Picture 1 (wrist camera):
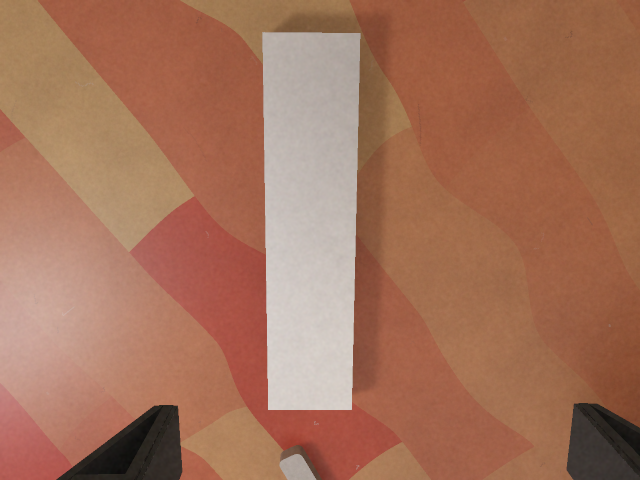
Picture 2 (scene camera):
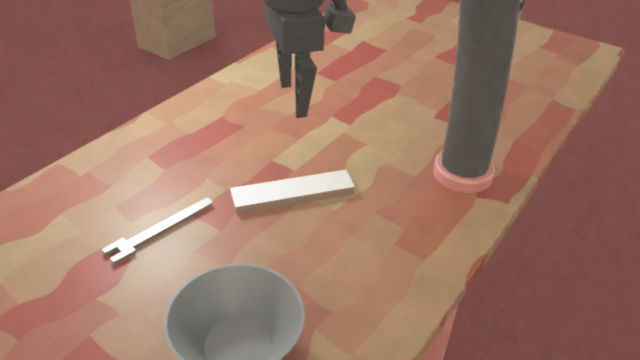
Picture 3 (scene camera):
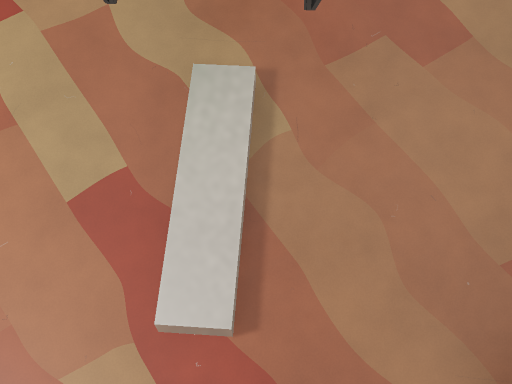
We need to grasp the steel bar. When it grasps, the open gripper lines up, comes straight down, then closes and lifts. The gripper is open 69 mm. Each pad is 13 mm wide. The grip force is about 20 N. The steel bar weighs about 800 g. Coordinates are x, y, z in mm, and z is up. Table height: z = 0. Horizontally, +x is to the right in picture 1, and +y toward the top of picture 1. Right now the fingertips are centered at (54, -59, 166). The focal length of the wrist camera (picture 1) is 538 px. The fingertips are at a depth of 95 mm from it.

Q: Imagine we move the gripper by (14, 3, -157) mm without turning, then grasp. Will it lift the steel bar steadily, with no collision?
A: No.

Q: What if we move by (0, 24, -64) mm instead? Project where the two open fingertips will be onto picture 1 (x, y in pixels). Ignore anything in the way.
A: (232, 232) and (474, 231)

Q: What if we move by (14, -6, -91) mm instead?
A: (289, 301) and (489, 301)

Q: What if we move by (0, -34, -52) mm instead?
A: (232, 439) and (473, 438)

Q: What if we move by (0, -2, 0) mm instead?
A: (181, 447) and (568, 446)
